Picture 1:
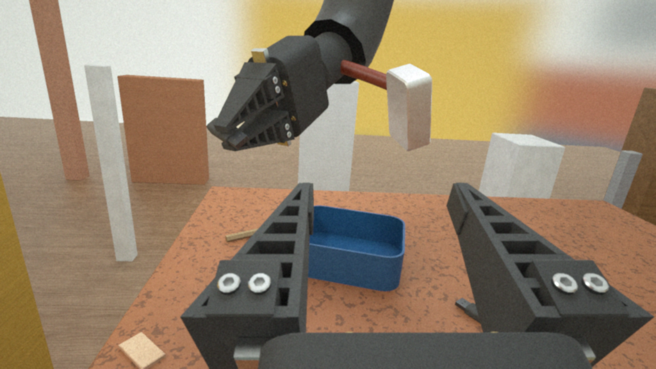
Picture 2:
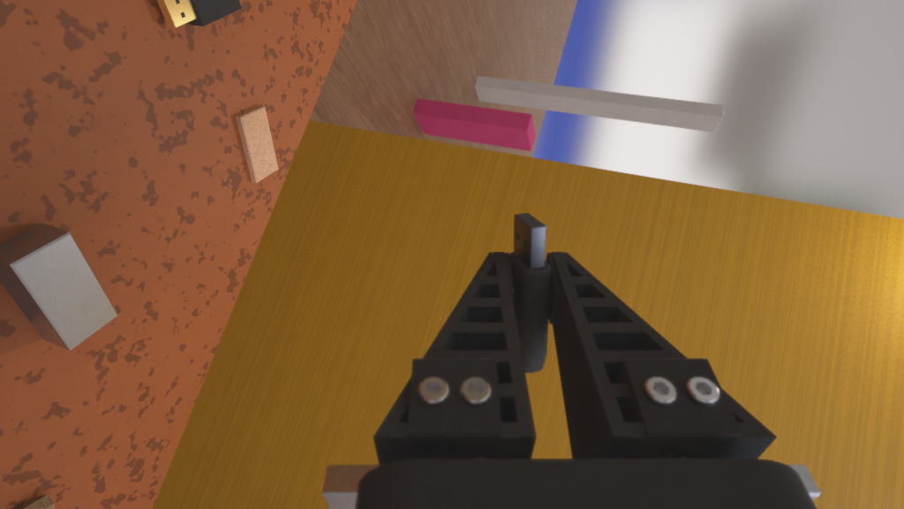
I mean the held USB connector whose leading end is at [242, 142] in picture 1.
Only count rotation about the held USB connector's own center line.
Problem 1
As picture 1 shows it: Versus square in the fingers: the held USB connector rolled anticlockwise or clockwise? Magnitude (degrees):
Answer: 15° anticlockwise
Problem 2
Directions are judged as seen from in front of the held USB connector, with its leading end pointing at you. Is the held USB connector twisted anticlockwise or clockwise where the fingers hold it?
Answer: Anticlockwise
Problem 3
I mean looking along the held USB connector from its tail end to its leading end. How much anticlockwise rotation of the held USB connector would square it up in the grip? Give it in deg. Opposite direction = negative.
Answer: 15
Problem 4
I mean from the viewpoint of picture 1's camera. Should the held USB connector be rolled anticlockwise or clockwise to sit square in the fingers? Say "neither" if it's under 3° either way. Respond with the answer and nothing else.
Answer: Clockwise
